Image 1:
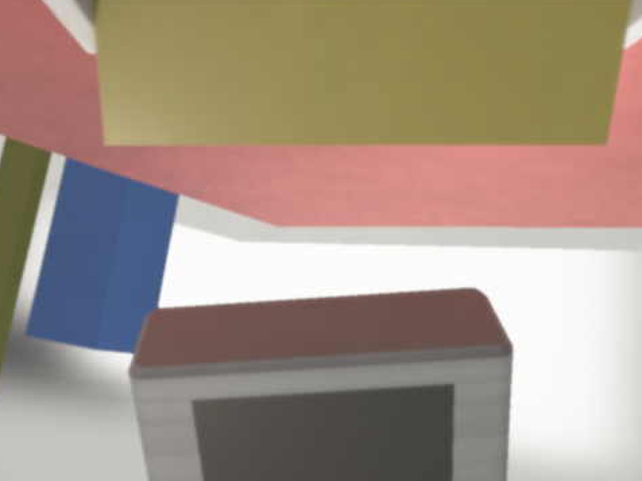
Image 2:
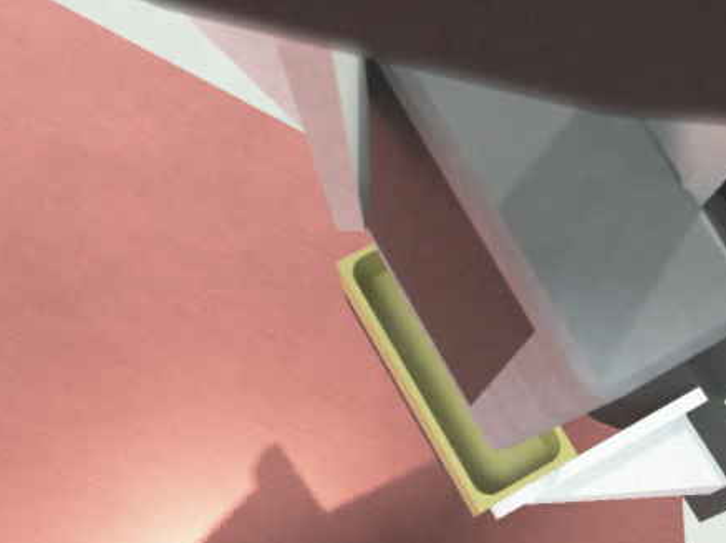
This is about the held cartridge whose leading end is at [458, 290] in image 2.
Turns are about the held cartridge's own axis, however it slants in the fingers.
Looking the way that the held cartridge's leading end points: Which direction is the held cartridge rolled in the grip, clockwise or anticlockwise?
anticlockwise

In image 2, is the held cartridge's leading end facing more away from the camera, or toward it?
away

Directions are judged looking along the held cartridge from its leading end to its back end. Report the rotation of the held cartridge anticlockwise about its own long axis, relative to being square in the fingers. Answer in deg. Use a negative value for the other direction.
-29

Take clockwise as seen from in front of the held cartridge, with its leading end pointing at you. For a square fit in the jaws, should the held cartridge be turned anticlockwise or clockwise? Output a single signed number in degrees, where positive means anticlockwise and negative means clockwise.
+29

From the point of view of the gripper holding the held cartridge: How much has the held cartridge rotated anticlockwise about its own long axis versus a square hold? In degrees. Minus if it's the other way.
+29
